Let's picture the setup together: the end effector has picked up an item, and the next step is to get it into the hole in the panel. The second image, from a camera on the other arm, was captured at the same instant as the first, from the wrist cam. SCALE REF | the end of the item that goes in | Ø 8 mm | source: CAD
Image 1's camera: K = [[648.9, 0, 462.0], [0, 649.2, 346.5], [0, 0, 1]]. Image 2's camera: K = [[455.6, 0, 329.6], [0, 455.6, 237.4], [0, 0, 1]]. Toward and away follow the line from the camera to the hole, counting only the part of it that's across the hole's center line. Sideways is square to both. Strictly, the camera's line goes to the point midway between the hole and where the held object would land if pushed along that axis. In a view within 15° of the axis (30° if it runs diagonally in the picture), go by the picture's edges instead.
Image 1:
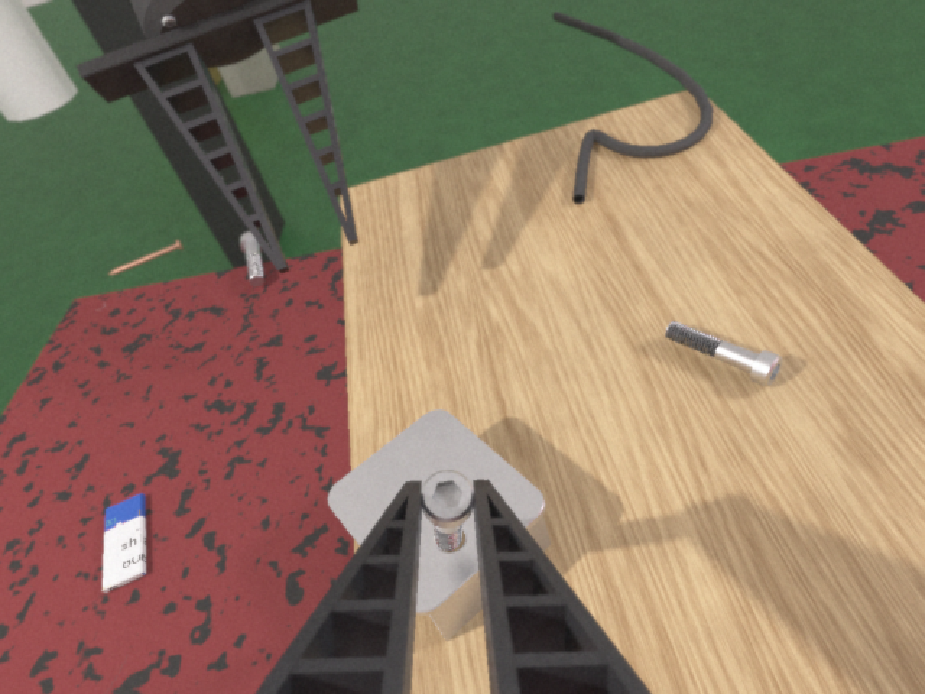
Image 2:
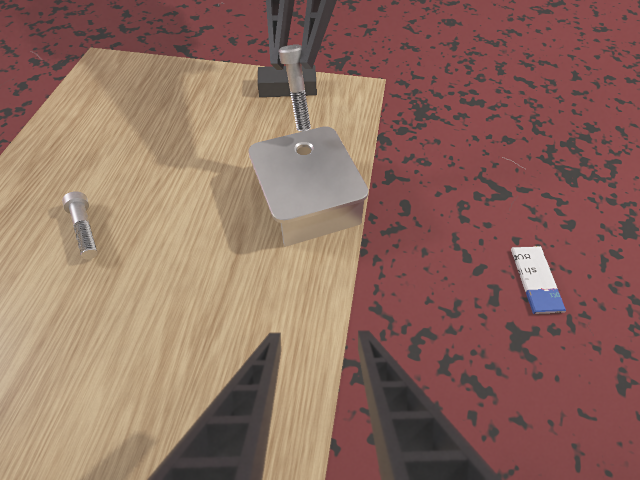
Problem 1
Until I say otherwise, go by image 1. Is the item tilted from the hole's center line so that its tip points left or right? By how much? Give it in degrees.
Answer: left, 6°
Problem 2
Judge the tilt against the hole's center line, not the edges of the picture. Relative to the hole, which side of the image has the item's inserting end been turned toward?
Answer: Left
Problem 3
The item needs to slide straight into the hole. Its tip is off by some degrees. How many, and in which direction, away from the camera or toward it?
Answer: 20 degrees, away from the camera.
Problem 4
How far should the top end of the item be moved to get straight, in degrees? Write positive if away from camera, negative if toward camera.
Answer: +20°
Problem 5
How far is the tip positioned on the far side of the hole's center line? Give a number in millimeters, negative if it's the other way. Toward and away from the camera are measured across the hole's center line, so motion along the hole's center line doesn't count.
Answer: -5.3
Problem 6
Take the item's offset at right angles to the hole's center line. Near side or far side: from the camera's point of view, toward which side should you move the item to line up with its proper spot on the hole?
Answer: Far side
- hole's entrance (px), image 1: (450, 537)
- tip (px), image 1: (448, 537)
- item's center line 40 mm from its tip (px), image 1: (447, 497)
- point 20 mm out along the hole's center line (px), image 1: (434, 502)
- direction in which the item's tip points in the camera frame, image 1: [-0.02, 0.49, 0.87]
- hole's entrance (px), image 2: (303, 148)
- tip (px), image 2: (303, 128)
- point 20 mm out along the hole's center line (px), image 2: (302, 119)
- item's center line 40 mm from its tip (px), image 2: (291, 52)
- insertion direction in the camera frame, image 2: [-0.01, 0.58, 0.81]
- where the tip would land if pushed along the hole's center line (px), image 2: (304, 141)
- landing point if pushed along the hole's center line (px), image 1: (455, 552)
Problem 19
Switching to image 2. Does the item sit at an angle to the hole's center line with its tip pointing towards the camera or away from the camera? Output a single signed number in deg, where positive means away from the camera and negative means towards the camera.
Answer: -19
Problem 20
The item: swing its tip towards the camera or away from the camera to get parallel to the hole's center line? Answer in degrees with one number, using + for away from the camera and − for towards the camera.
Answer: 19
